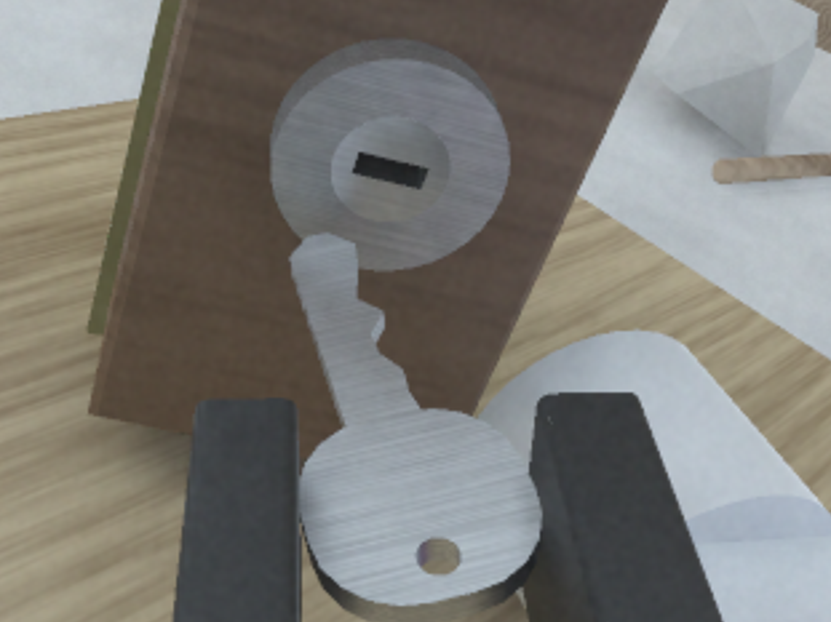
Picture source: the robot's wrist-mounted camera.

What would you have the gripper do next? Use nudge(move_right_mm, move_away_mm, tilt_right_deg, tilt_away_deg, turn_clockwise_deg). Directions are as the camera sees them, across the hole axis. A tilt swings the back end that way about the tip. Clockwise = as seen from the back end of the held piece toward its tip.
nudge(9.5, -6.5, -10, -8, 22)
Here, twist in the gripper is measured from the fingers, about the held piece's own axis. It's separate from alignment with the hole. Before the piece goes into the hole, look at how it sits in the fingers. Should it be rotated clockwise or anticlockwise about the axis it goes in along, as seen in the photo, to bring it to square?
It should be rotated clockwise.
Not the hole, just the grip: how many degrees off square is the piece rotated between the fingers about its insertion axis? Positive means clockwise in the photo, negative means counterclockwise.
-4°
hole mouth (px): (390, 170)
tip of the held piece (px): (318, 242)
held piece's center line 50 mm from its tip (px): (448, 593)
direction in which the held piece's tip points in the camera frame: [-0.21, -0.63, 0.75]
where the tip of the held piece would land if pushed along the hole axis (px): (317, 226)
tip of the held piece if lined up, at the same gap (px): (392, 185)
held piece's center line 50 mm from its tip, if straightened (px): (337, 559)
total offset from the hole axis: 0.0115 m
